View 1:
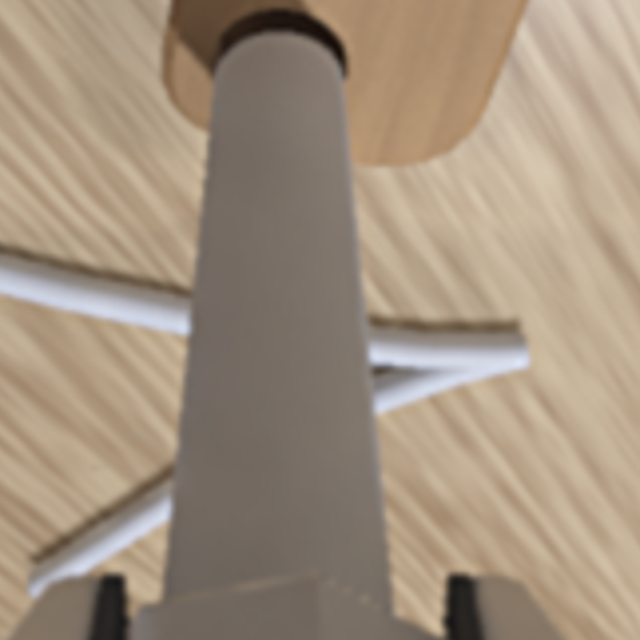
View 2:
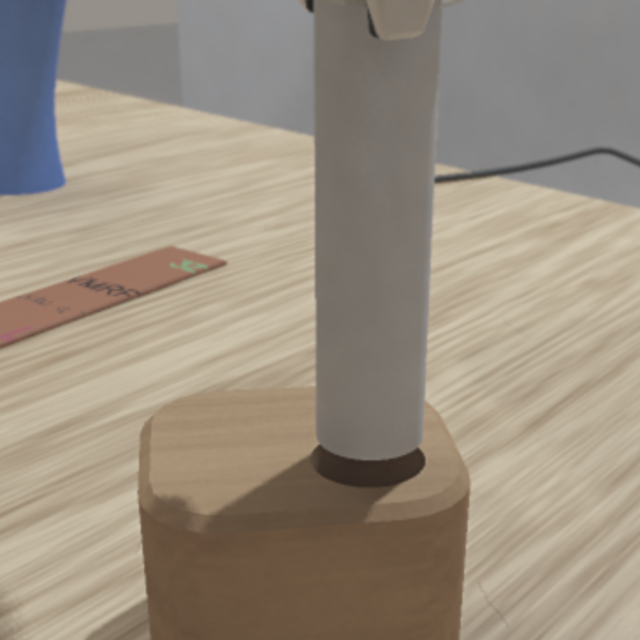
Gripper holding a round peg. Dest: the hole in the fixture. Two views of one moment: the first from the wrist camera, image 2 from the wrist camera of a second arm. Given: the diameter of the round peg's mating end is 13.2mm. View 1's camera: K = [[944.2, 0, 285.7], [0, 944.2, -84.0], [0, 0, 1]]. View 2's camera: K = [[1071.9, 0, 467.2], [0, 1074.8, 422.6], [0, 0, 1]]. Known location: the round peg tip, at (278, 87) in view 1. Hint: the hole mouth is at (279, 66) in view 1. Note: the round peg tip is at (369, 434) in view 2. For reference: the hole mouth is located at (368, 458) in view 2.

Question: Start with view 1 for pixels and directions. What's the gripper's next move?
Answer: It's lined up and straight, so guide it straight in.
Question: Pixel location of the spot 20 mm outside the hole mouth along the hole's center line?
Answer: (277, 207)
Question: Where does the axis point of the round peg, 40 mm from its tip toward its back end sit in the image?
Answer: (277, 478)
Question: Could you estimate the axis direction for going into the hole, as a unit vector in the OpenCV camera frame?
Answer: [0.00, -0.46, 0.89]
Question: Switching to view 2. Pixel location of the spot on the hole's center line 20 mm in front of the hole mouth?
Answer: (371, 307)
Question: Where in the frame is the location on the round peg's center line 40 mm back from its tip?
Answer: (376, 100)
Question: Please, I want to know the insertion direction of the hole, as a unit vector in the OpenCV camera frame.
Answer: [-0.06, 0.89, 0.45]
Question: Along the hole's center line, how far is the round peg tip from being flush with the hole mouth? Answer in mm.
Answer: 3.4 mm
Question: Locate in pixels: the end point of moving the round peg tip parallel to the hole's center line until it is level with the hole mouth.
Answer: (369, 458)
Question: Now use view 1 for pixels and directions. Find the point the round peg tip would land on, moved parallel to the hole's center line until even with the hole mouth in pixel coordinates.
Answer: (278, 67)
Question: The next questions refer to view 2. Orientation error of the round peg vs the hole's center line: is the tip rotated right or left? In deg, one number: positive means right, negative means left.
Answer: 0
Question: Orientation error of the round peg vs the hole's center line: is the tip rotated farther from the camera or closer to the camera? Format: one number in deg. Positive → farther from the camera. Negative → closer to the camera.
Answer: 0
